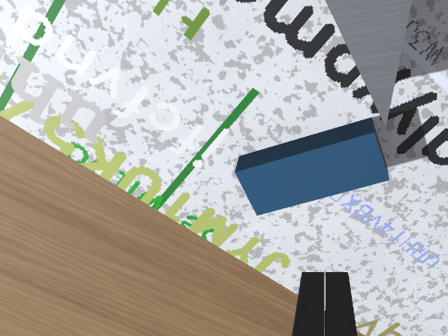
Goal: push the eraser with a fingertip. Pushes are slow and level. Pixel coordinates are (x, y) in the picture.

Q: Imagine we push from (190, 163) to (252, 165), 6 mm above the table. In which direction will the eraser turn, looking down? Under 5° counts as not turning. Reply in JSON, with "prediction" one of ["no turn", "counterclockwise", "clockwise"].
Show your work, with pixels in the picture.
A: In the picture, it goes mostly right.
The center of mass is at (312, 167).
The push's line passes through the center of mass.
Pushing right, through the center of mass, slides it with almost no turn.
Answer: {"prediction": "no turn"}
